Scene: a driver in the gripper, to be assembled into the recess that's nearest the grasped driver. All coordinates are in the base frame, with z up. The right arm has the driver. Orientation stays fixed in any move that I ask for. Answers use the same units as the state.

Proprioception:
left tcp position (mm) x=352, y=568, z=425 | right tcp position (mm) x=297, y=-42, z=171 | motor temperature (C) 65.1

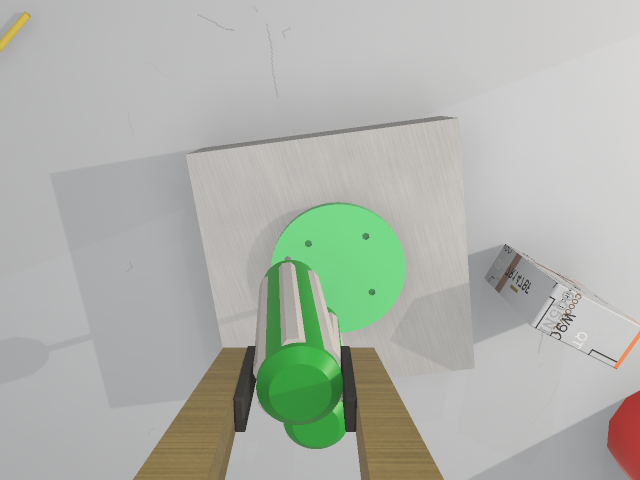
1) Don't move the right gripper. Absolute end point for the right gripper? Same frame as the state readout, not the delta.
x=297, y=-42, z=171
